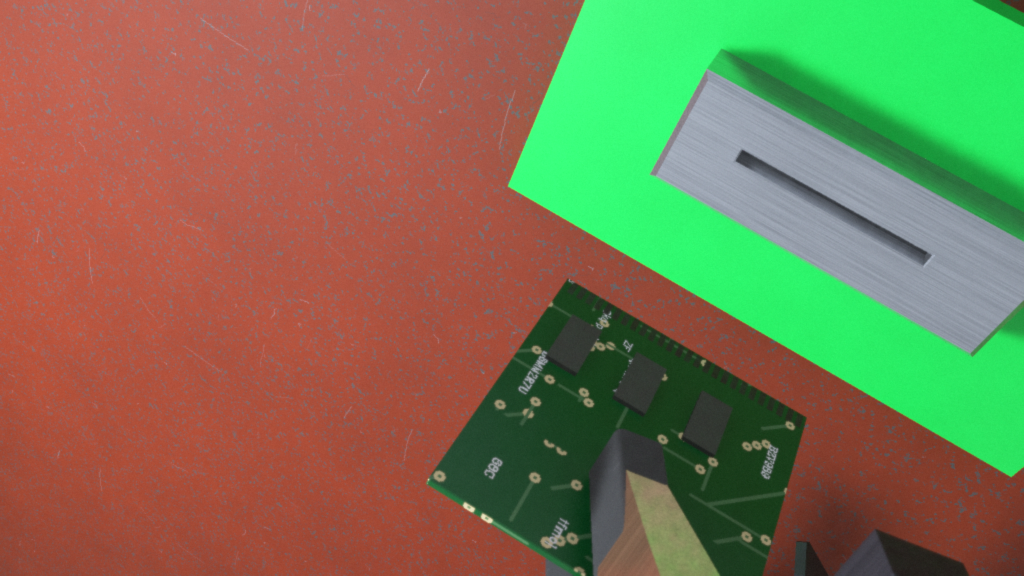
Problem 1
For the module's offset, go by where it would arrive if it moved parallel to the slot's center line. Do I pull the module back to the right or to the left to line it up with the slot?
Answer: right
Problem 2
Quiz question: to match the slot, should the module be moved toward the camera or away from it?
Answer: Away from it
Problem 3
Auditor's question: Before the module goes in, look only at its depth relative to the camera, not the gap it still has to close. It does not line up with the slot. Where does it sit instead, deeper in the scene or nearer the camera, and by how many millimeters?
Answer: Nearer the camera, 7.8 mm
